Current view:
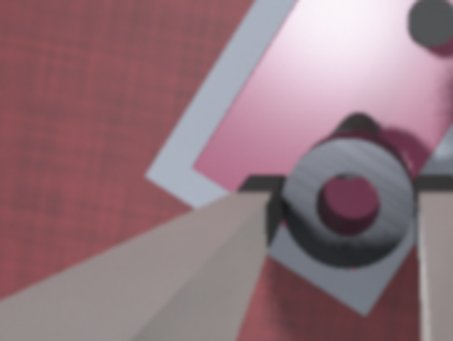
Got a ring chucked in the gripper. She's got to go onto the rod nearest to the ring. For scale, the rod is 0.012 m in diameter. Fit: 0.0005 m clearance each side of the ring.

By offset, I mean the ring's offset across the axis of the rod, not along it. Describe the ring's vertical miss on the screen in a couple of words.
Too far down
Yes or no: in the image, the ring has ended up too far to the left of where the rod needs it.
No
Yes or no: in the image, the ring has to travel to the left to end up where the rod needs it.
Yes
